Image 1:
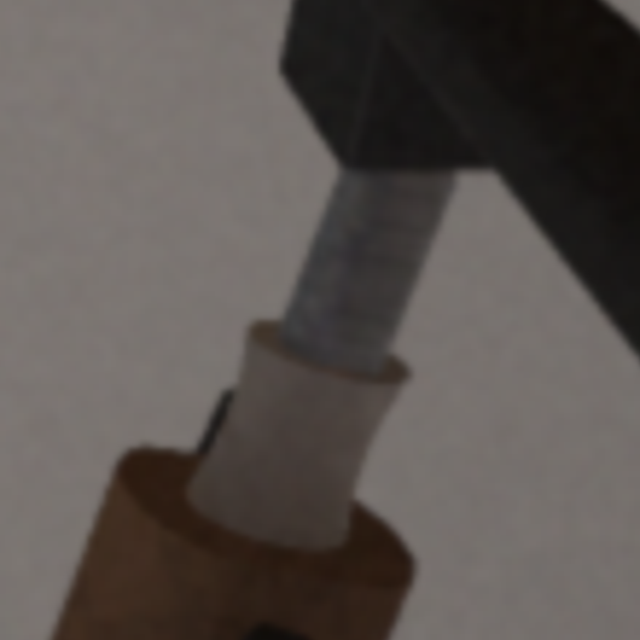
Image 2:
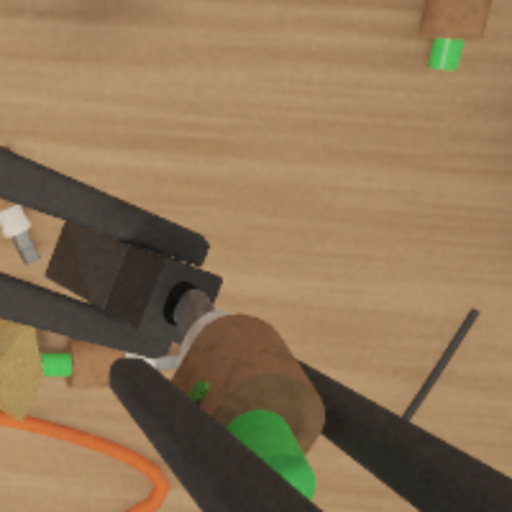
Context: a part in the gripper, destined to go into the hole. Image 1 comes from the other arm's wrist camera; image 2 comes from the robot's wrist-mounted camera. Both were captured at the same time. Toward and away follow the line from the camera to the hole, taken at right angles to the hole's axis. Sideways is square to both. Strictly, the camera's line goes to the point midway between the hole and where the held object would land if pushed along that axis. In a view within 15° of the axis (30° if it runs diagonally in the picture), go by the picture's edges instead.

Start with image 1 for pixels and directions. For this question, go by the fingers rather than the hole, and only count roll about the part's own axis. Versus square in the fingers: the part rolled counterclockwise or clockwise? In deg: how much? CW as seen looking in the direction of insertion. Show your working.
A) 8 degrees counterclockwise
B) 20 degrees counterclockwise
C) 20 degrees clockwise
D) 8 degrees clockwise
Across its leading end, its midline runs from (356,148) to (453,167)
Square in the fingers, that would run from (350,140) to (460,176)
So it's rolled about 20° clockwise
So: C
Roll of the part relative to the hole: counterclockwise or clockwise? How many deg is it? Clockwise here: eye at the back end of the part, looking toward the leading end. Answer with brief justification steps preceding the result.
Across its leading end, its midline runs from (356,148) to (453,167)
Matched to the hole, that would run from (355,147) to (454,168)
So it's rolled about 2° clockwise
So: 2 degrees clockwise
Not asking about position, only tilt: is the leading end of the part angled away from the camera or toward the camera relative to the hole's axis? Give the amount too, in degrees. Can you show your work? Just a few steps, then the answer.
Leading end at (405,158)
30 mm back along its center line: (222,624)
If it were straight, that would be at (308,565)
The difference has a component of 105.2 px toward the camera
At about 12.57 px/mm, that's 105.2 / 12.57 = 8.4 mm
Its back end leans asin(8.4 / 30) = 16° that way, so its leading end points away from the camera
So: 16 degrees away
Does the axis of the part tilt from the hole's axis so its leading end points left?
No
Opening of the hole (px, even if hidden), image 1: (412,115)
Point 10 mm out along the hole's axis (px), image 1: (378,261)
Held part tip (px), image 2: (190,307)
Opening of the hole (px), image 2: (180,304)
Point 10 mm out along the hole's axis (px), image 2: (214,319)
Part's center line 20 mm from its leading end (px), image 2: (219,366)
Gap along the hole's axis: 2.9 mm
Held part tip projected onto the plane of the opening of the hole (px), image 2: (181,303)
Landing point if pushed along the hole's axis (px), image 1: (415,115)
